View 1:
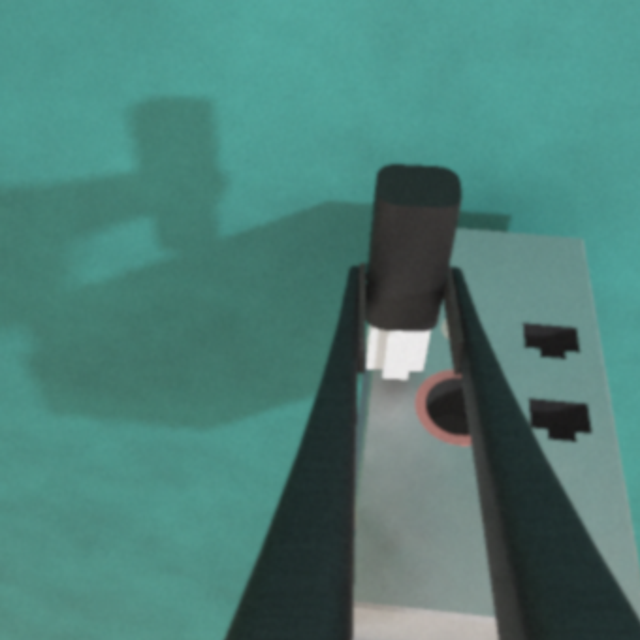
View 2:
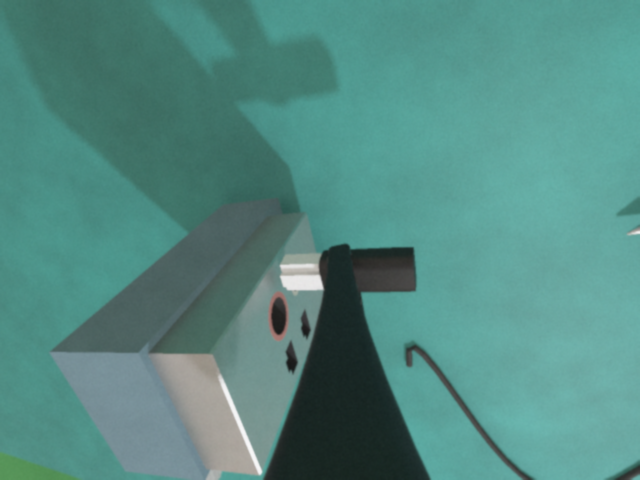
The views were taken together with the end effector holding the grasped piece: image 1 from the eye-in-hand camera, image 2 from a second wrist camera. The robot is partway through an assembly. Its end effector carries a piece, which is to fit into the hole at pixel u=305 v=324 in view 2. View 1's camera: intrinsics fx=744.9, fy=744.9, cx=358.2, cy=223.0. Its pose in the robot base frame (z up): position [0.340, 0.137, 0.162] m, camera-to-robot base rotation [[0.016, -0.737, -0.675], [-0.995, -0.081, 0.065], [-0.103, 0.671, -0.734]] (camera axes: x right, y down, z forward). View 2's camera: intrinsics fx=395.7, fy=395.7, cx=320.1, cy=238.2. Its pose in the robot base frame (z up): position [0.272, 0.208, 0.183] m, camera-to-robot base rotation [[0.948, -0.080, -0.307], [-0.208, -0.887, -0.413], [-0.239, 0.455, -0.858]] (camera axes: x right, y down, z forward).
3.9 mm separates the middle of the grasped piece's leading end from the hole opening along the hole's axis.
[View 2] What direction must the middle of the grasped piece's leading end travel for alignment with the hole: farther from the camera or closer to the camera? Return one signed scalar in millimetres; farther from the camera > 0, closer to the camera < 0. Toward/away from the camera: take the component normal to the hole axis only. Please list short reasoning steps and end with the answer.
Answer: View 2: tip at (285, 272), hole at (305, 324)
View 1: tip at (394, 357), hole at (551, 337)
Let g be the gap along the axis, d the offset away from view 2's camera, and s the offset downward in view 2
s ≈ -21.1 mm
In view 2 it looks -7.4 mm out along the axis: 0.94 g + 0.35 d + 0.02 s = -7.4
In view 1 it looks -14.2 mm out along the axis: 0.66 g + 0.72 d - 0.23 s = -14.2
Solving: g = 3.7 mm, d = -29.8 mm
So: 29.8
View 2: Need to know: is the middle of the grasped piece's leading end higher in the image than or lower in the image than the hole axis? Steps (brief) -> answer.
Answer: Tip at (285, 272), hole at (305, 324)
Gap along the axis ≈ 3.9 mm
Pushed straight in, it lands at (276, 272)
Its miss has a component of 52.1 px up in the image
Scale that way ≈ 2.47 px/mm
Offset = 52.1 / 2.47 = 21.1 mm
So: Higher
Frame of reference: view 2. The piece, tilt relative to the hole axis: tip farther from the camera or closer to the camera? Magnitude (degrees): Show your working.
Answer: Tip at (285, 272)
30 mm back along its center line: (365, 270)
If it were straight, that would be at (364, 267)
The difference has a component of 0.5 px farther from the camera
At about 0.62 px/mm, that's 0.5 / 0.62 = 0.8 mm
Its rear end leans asin(0.8 / 30) = 2° that way, so its tip points closer to the camera
So: Closer, 2°
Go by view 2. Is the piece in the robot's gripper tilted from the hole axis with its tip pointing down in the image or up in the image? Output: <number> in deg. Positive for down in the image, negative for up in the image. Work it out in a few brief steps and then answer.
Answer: Tip at (285, 272)
30 mm back along its center line: (365, 270)
If it were straight, that would be at (364, 267)
The difference has a component of 2.5 px down in the image
At about 2.84 px/mm, that's 2.5 / 2.84 = 0.9 mm
Its rear end leans asin(0.9 / 30) = 2° that way, so its tip points up in the image
So: -2
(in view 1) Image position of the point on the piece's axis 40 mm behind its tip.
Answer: (414, 216)
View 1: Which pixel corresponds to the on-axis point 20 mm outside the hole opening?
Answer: (569, 275)
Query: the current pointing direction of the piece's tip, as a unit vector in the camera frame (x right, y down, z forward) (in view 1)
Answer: [-0.06, 0.74, 0.67]
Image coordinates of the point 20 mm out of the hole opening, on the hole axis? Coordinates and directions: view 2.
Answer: (349, 323)
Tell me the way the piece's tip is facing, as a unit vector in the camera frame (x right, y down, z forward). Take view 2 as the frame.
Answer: [-0.96, 0.05, 0.28]
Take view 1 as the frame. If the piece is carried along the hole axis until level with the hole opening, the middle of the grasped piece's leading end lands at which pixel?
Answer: (393, 368)
